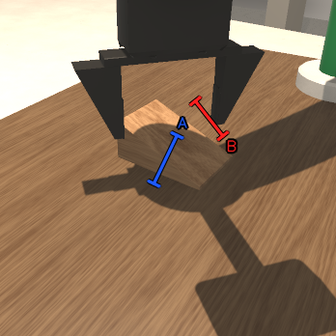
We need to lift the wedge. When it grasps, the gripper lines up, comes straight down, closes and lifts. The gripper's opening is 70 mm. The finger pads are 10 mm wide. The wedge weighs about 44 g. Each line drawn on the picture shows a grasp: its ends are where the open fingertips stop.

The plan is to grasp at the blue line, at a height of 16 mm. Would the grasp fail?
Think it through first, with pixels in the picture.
Open fingertips: (153, 183) and (177, 135)
Way in: a finger hits the wedge at (174, 126).
Answer: Yes.
